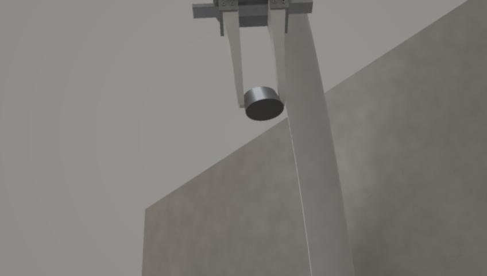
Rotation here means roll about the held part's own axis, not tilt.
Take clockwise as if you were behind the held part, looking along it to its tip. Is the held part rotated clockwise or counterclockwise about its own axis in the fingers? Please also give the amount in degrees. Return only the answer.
clockwise, 8 degrees
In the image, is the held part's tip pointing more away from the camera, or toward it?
toward
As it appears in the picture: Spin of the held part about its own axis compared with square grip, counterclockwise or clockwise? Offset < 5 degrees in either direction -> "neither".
counterclockwise
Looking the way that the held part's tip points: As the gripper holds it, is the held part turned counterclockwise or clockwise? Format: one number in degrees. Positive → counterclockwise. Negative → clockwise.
-8
